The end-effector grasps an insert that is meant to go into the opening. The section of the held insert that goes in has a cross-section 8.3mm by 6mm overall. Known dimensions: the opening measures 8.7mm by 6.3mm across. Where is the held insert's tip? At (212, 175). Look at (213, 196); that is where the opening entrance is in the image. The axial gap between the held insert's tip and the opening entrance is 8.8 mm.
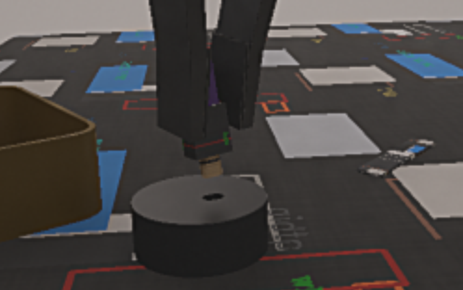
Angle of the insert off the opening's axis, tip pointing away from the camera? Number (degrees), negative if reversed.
-6

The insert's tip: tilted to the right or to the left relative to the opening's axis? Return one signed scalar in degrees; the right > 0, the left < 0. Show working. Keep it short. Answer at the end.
Tip at (212, 175)
10 mm back along its center line: (208, 150)
If it were straight, that would be at (211, 150)
The difference has a component of 3.1 px to the left
At about 2.64 px/mm, that's 3.1 / 2.64 = 1.2 mm
Its tail end leans asin(1.2 / 10) = 7° that way, so its tip points to the right
=> 7

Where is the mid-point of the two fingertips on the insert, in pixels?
(205, 126)

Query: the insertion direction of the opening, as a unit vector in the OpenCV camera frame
[0.02, 0.97, 0.26]

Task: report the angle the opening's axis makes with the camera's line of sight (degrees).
69

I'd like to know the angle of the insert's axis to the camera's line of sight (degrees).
76

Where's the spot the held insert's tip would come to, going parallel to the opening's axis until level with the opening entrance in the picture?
(213, 196)
